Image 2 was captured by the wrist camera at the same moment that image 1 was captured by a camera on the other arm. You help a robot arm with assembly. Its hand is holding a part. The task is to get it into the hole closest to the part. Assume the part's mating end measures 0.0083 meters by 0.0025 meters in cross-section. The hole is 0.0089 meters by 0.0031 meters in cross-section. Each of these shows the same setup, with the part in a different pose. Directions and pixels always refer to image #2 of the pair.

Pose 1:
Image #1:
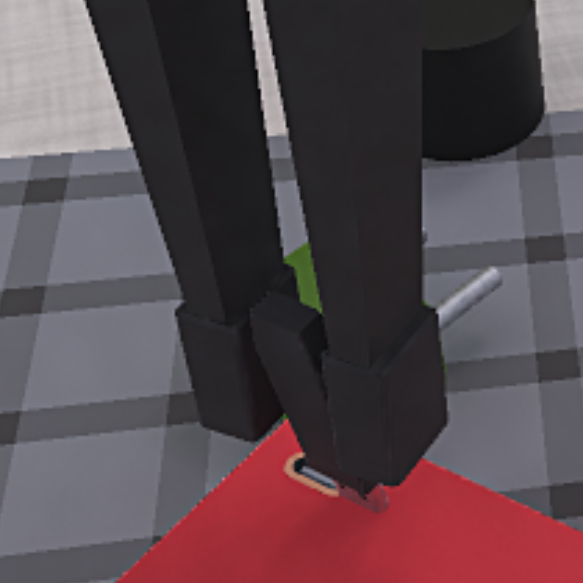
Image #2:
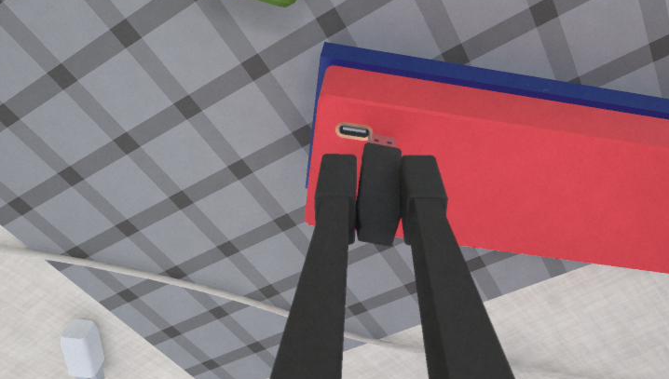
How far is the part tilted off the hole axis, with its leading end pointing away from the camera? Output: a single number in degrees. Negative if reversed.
-5

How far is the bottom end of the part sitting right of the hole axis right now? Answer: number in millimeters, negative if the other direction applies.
8.2
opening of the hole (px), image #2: [354, 131]
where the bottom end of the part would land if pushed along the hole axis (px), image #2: [382, 138]

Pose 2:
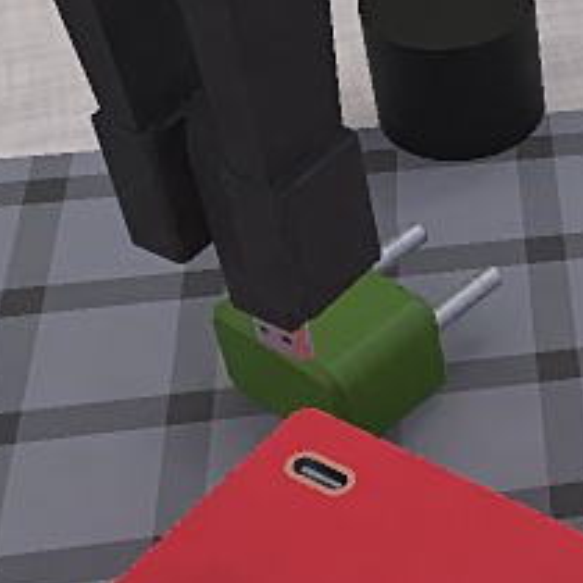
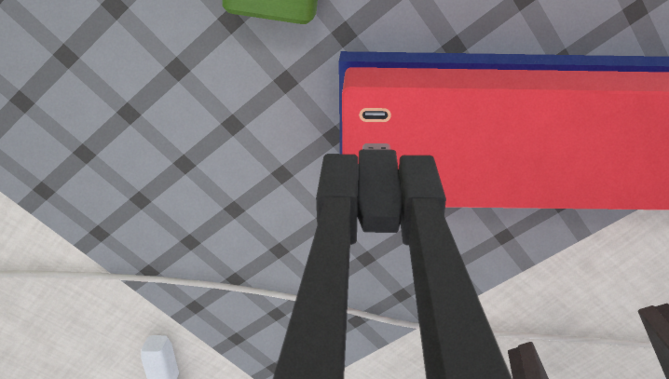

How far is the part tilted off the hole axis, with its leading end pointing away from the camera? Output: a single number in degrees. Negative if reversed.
0

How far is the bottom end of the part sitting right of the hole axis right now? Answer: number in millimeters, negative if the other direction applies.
0.0
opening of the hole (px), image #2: [375, 115]
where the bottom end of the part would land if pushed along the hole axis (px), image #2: [375, 115]
